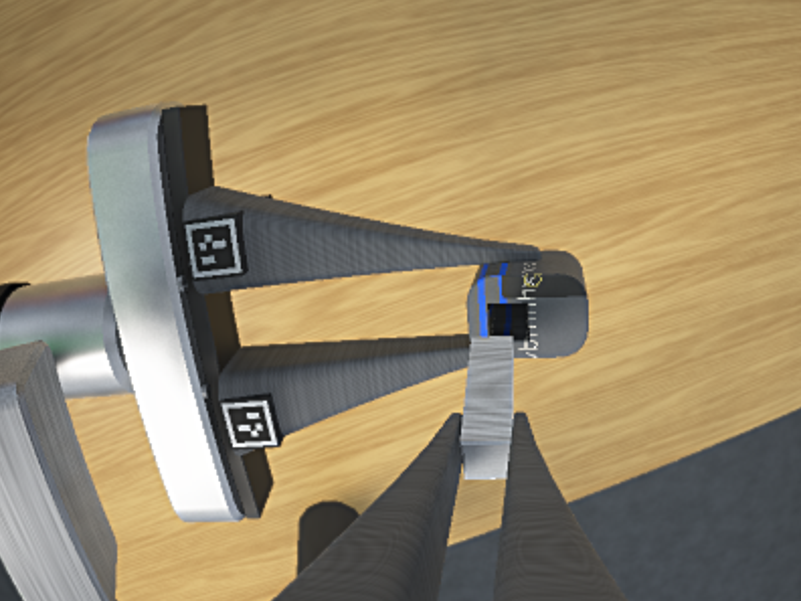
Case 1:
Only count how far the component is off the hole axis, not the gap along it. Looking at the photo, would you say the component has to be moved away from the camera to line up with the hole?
No

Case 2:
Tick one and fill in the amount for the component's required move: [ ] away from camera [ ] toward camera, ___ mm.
Toward camera, 4.1 mm

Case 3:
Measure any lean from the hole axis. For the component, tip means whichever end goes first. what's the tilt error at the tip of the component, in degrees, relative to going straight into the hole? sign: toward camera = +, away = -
+8.7°

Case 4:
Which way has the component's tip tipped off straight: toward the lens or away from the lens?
Toward the lens, by 8.7°.

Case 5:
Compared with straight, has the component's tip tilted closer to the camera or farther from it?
Closer to the camera.

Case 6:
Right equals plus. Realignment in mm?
2.7 mm

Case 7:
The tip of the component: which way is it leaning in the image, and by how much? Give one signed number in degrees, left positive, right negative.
4.2°

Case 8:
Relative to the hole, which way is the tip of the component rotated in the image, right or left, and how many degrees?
Left, 4.2 degrees
